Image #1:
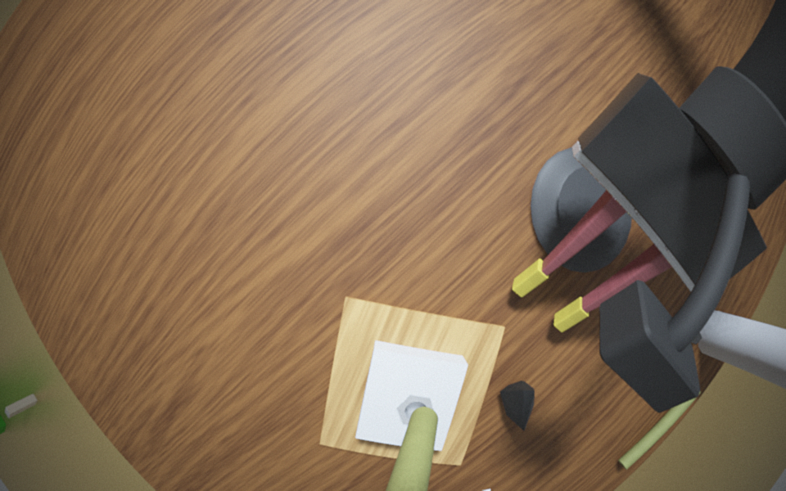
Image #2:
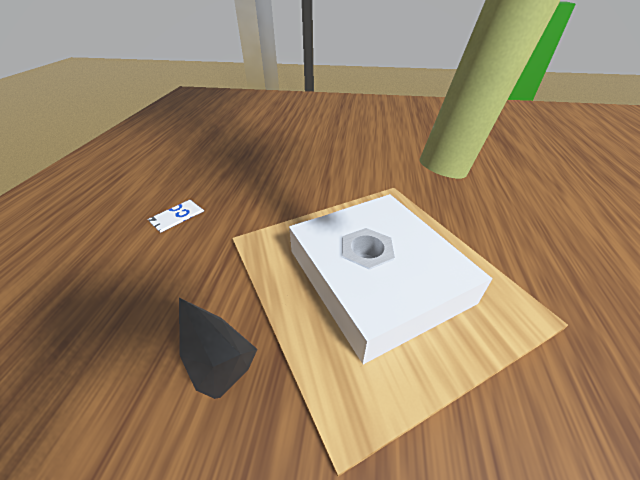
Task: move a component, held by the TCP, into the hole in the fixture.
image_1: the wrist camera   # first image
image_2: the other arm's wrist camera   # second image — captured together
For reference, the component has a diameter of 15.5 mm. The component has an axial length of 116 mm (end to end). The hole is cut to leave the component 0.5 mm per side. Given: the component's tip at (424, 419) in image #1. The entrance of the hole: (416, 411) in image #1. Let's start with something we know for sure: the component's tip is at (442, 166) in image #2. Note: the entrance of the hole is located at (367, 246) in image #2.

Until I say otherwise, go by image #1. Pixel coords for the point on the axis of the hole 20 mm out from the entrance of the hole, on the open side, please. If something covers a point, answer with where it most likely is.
(418, 425)

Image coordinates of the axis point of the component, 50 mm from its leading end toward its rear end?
(412, 469)

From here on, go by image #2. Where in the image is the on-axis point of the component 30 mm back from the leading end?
(492, 61)

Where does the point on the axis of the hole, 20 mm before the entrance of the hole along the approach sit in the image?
(372, 214)

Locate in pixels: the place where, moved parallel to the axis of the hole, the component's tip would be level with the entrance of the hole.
(410, 277)

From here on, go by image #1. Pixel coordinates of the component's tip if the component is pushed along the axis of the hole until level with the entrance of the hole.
(416, 379)

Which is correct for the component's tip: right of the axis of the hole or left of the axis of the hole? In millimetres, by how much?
Right, 4 mm

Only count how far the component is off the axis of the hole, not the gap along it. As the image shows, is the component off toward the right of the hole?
Yes

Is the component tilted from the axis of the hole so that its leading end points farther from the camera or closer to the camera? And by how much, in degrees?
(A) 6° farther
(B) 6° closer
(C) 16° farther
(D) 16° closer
A

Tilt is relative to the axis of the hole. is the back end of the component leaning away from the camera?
no

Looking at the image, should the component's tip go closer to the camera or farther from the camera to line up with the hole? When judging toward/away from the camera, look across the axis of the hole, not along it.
Farther

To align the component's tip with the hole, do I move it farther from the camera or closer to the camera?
Farther

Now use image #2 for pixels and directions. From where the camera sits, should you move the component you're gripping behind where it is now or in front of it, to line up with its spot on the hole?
Behind
